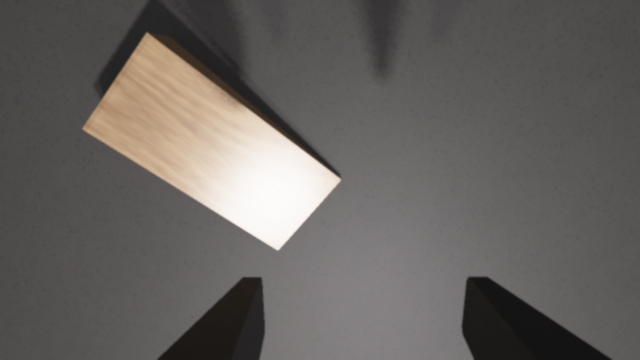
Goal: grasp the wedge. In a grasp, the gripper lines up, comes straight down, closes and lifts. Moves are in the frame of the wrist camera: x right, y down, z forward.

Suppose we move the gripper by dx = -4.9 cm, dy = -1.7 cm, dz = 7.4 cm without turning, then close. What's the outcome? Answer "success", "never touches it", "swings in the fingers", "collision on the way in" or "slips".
never touches it

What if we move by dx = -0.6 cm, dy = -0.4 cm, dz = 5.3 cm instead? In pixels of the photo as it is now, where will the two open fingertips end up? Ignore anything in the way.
[267, 253] and [401, 253]

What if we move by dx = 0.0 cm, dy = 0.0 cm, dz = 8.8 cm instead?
[288, 248] and [399, 247]

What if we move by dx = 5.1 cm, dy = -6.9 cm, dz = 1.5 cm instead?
[431, 69] and [608, 68]

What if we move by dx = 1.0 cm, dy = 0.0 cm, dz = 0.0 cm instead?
[298, 303] and [499, 303]

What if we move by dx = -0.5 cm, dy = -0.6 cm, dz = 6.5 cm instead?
[274, 244] and [399, 243]

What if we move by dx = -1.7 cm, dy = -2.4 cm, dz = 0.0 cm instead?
[200, 218] and [400, 217]
